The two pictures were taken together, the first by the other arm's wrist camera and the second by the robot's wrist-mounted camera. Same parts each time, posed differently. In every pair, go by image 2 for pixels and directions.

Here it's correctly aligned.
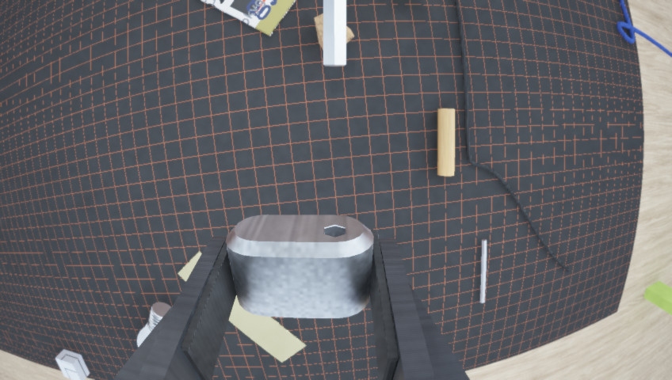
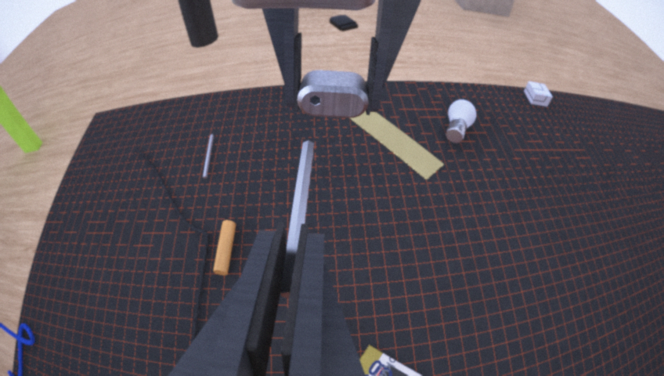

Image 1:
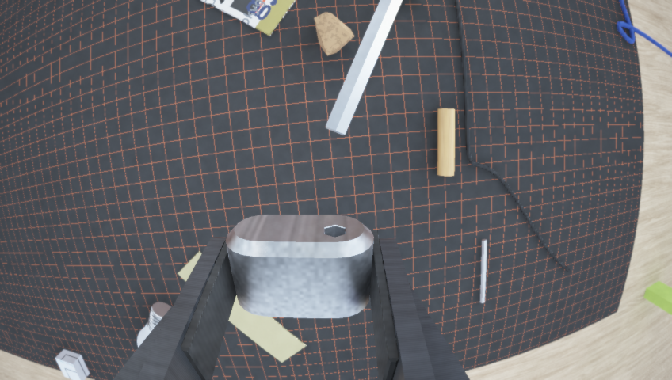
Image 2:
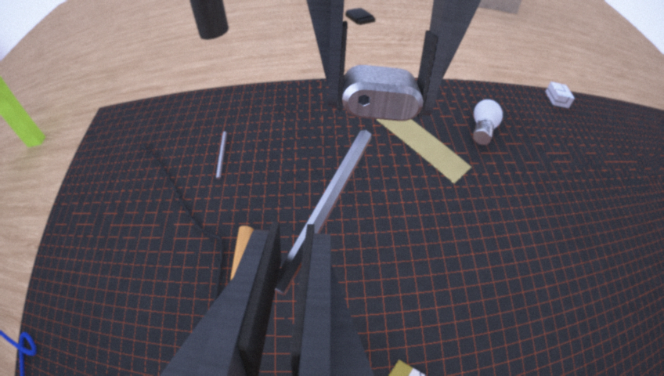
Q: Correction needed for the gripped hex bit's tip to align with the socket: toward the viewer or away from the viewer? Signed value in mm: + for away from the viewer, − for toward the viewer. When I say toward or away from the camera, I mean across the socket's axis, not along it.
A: -1.2
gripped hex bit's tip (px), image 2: [366, 134]
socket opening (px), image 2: [364, 100]

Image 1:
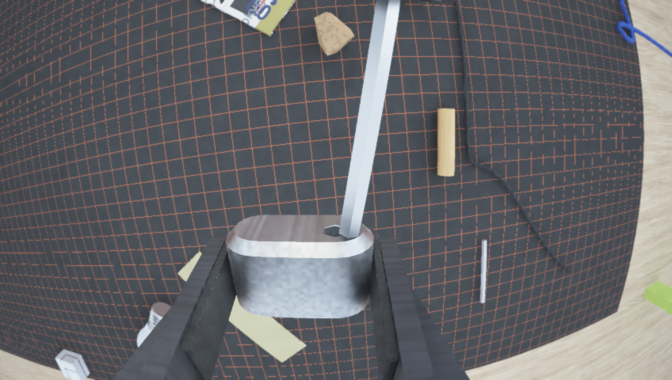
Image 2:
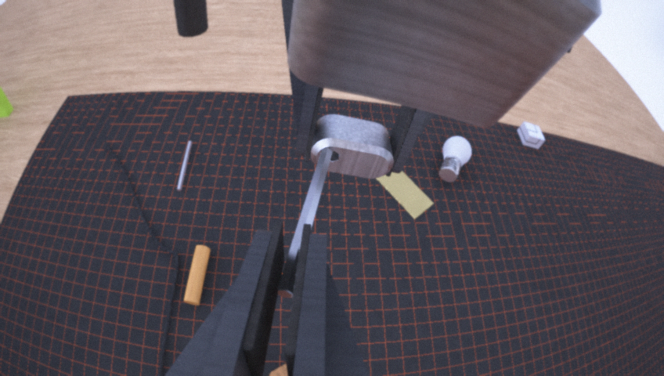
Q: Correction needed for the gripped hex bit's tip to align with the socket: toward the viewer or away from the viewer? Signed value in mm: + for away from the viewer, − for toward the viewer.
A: 1.9
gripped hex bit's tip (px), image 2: [326, 152]
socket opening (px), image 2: [333, 156]

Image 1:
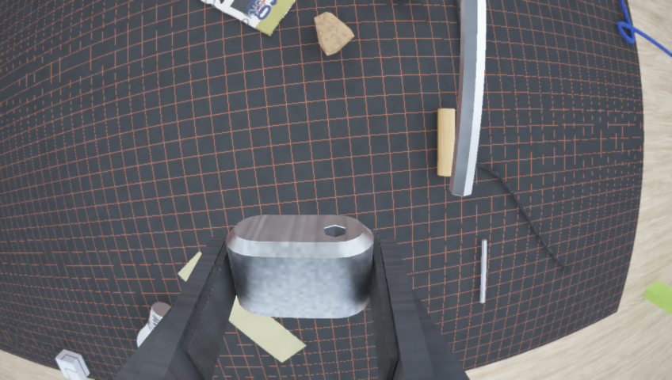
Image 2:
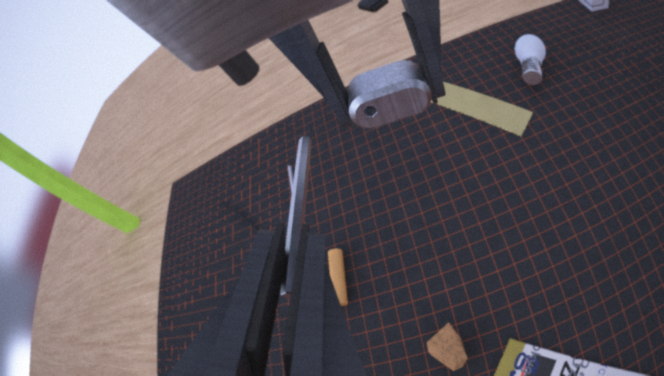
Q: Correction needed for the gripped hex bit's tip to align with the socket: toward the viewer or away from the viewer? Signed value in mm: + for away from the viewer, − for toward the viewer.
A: -4.7
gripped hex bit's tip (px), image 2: [305, 140]
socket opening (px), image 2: [370, 111]

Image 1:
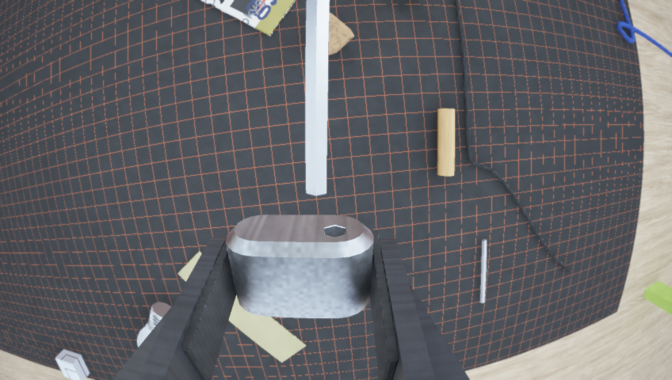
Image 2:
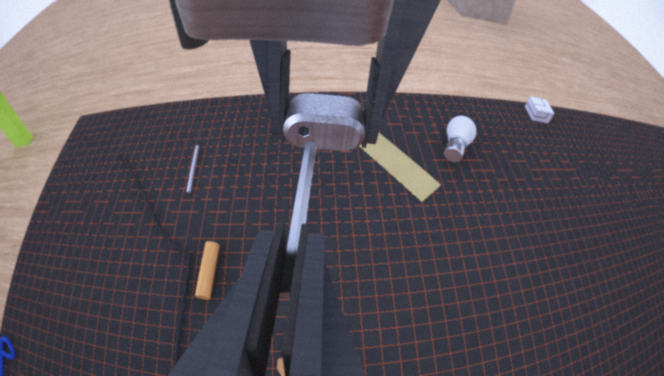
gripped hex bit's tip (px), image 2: [311, 145]
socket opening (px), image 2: [303, 131]
